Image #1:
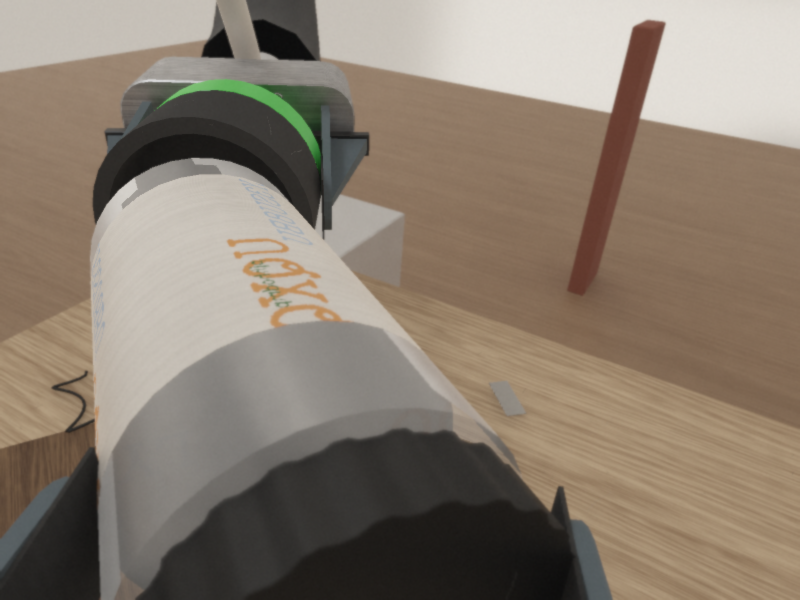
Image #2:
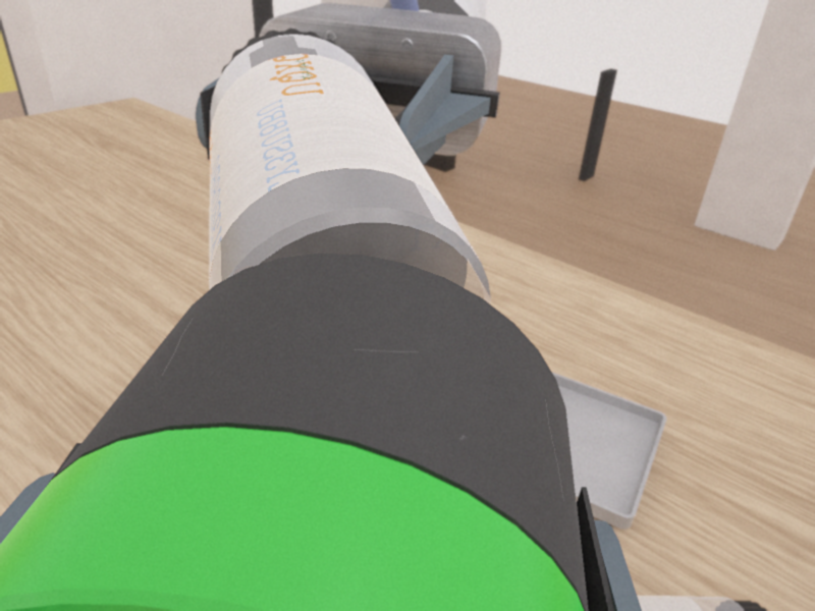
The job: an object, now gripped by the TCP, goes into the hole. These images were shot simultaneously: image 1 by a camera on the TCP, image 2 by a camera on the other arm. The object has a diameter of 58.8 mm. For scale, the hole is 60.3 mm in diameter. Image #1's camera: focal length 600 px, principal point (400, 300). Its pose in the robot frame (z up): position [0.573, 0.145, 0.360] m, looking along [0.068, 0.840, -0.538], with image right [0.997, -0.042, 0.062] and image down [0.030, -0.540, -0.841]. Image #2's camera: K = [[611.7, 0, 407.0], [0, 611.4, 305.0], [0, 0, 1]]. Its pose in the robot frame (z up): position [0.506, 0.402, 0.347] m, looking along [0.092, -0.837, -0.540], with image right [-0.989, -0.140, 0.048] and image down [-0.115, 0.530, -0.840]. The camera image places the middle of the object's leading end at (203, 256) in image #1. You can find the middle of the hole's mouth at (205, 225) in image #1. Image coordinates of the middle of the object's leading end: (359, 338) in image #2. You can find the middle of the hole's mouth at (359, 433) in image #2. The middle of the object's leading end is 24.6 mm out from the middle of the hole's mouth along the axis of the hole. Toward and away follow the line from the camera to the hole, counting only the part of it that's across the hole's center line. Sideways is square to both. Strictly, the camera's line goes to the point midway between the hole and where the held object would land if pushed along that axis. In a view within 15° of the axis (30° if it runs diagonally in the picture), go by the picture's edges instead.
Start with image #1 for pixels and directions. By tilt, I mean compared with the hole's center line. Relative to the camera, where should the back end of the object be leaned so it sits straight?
Away from the camera

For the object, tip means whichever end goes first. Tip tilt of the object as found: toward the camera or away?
As found, the tip is tilted 15° away from the camera.

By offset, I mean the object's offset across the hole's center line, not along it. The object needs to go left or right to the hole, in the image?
Left

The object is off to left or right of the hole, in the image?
Right

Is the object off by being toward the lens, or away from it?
Toward the lens, 4 mm.

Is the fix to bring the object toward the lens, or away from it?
Away from the lens, 4 mm.

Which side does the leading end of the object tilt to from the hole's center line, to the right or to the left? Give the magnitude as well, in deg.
17° left

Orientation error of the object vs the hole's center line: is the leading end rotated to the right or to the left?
left
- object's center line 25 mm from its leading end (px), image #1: (218, 293)
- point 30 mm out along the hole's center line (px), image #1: (180, 269)
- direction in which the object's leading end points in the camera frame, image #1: [-0.42, -0.44, 0.79]
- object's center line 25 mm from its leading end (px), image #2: (339, 270)
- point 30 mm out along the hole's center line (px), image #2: (387, 332)
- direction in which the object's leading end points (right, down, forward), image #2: [0.24, 0.60, -0.76]
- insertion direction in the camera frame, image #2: [-0.14, 0.54, -0.83]
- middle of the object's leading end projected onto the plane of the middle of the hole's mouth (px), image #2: (329, 422)
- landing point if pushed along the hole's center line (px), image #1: (220, 221)

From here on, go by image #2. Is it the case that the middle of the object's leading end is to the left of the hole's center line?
yes

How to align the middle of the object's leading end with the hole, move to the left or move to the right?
right
